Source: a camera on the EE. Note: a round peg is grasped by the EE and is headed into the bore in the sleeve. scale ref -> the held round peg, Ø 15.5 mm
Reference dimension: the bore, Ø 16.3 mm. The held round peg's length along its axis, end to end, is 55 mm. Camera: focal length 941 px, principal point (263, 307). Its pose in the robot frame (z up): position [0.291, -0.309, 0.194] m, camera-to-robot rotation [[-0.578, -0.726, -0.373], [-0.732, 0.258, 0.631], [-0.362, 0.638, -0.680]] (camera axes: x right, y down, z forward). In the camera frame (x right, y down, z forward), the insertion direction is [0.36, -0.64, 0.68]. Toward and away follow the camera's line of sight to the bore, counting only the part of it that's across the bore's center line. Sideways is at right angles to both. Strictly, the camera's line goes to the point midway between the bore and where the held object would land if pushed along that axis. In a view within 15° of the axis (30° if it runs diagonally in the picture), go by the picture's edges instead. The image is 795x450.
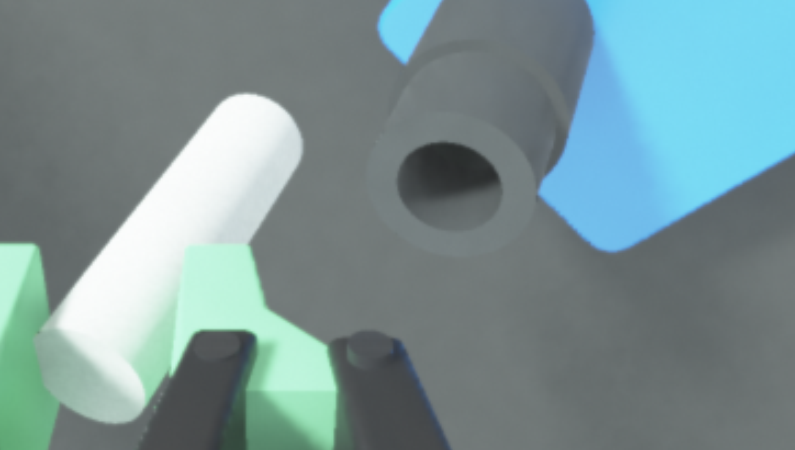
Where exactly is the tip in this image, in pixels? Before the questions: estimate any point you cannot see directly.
(256, 138)
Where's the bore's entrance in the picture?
(448, 188)
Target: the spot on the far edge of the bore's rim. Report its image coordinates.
(424, 223)
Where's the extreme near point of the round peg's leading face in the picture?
(272, 102)
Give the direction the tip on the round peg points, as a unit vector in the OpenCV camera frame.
[0.36, -0.64, 0.68]
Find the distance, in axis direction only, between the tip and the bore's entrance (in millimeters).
1
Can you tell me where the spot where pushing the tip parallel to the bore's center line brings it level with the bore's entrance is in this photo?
(258, 135)
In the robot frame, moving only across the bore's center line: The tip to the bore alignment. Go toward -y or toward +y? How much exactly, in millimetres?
23 mm -y
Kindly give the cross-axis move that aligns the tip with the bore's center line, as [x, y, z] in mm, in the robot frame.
[-21.0, -23.0, 0.0]
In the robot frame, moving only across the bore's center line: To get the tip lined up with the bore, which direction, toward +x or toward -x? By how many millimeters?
21 mm -x
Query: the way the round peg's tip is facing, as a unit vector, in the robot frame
[0.00, 0.00, -1.00]
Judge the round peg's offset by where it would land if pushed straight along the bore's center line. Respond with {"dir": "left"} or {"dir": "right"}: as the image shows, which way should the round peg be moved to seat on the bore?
{"dir": "right"}
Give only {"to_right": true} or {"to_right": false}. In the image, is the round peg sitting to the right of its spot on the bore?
{"to_right": false}
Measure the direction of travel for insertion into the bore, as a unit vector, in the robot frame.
[0.00, 0.00, -1.00]
